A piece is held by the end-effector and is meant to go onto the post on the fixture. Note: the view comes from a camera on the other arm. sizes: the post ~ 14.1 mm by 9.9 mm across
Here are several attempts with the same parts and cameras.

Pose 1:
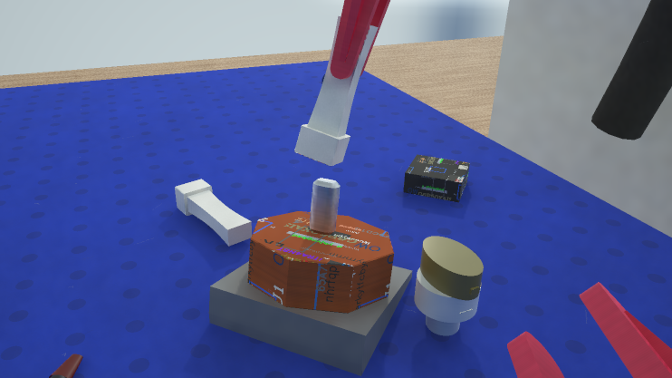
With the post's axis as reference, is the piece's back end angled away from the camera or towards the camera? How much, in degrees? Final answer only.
towards, 2 degrees

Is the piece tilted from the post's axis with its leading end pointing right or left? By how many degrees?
left, 11 degrees

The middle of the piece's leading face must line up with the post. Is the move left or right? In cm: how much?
right, 0.54 cm

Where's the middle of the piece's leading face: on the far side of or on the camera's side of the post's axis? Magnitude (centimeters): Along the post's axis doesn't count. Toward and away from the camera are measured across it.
far side, 0.51 cm
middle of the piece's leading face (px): x=318, y=157
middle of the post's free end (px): x=327, y=180
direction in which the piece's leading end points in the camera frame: [-0.26, 0.92, 0.30]

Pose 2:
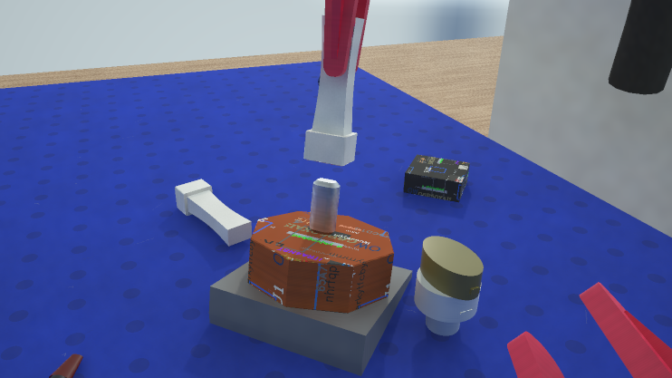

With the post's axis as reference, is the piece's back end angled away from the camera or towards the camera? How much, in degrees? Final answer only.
0 degrees

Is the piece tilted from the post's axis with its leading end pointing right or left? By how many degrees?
0 degrees

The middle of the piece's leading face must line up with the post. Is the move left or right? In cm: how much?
0.00 cm

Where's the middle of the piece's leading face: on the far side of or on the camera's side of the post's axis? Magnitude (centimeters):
0.00 cm
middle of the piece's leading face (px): x=329, y=159
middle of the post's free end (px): x=327, y=180
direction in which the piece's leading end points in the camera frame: [-0.08, 0.96, 0.27]

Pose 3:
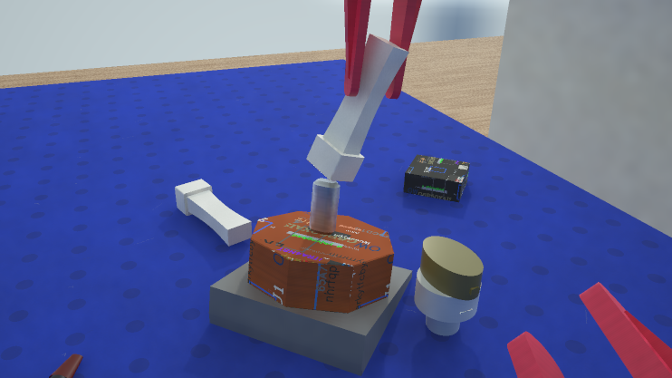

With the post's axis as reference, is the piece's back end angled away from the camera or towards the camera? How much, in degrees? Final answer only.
towards, 7 degrees

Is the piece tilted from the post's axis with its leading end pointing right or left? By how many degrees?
left, 18 degrees

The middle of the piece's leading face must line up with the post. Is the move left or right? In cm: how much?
left, 0.06 cm

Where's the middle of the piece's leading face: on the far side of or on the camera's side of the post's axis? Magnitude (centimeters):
far side, 0.18 cm
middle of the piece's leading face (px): x=329, y=170
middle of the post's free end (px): x=327, y=180
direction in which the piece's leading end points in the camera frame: [-0.38, 0.85, 0.37]

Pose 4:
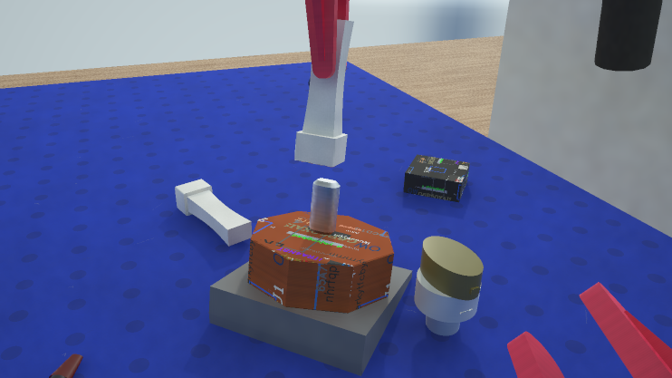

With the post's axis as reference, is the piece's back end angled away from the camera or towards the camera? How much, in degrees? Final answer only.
0 degrees

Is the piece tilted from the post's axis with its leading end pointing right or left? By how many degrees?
0 degrees

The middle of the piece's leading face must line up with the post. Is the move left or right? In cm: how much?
right, 0.47 cm

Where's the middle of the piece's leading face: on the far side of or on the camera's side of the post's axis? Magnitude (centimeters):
far side, 0.19 cm
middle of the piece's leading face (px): x=319, y=160
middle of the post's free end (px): x=327, y=180
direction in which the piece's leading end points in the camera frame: [-0.08, 0.96, 0.27]

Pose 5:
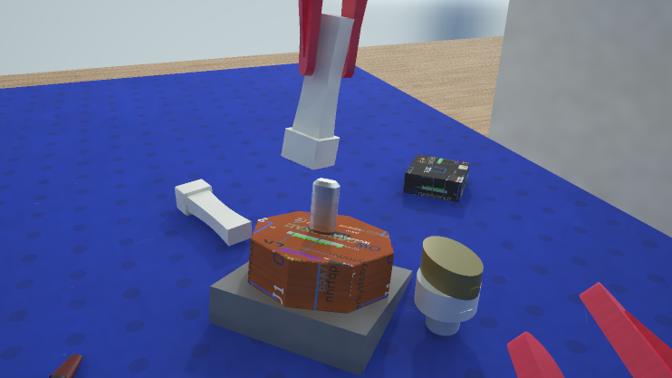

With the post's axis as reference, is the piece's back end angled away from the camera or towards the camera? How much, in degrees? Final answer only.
towards, 4 degrees

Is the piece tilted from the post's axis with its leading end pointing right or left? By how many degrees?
left, 5 degrees

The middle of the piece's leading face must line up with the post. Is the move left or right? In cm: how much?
right, 1.05 cm

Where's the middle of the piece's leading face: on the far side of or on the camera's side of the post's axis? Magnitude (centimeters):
camera's side, 0.80 cm
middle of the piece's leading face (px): x=307, y=160
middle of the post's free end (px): x=327, y=180
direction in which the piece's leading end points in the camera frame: [-0.17, 0.93, 0.33]

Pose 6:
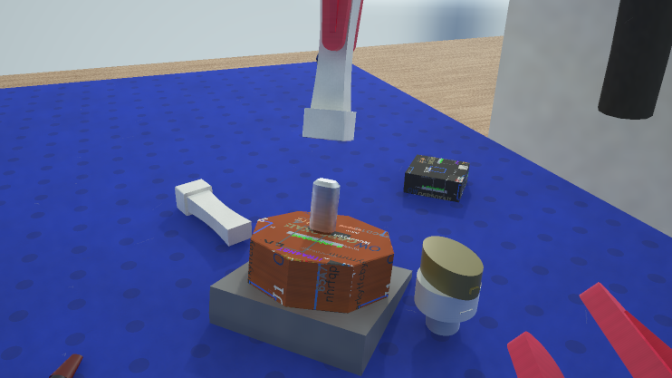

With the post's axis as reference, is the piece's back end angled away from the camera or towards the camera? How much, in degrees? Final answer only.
away, 7 degrees

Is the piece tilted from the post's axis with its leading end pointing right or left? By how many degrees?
right, 1 degree

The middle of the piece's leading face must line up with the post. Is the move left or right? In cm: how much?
right, 0.15 cm

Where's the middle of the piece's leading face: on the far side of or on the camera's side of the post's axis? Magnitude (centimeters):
camera's side, 0.24 cm
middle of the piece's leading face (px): x=328, y=138
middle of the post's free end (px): x=327, y=180
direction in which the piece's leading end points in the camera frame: [-0.08, 0.99, 0.14]
